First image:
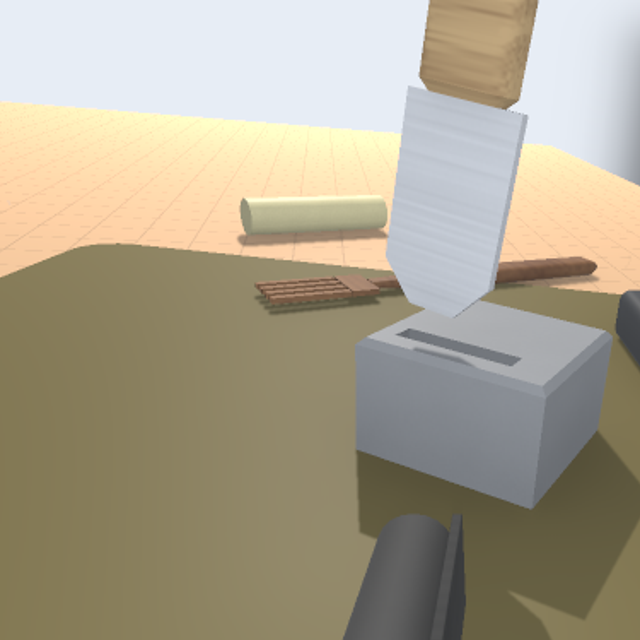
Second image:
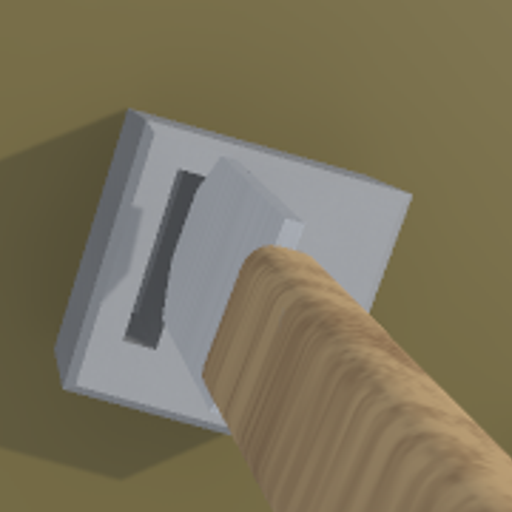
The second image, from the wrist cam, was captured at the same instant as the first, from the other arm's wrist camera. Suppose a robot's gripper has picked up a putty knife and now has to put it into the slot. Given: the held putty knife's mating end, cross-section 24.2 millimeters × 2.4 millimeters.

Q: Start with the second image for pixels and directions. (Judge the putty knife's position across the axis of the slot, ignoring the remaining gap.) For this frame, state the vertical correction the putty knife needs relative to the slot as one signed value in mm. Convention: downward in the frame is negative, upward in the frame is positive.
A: -6.3 mm
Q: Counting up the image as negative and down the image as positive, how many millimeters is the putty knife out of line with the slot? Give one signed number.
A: -6.3 mm
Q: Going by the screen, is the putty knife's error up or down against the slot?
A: The error is up on the screen.
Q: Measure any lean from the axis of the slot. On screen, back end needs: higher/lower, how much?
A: Higher, 6°
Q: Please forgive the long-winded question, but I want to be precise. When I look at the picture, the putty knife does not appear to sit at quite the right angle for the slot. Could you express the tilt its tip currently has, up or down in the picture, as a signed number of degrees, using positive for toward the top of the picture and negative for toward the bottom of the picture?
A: +6°
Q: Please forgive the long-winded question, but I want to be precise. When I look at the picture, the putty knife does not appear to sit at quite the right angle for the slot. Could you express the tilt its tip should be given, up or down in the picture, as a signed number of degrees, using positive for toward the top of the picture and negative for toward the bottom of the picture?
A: -6°
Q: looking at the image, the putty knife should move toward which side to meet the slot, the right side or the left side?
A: the left side
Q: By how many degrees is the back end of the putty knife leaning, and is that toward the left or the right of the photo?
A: 3°, toward the right.
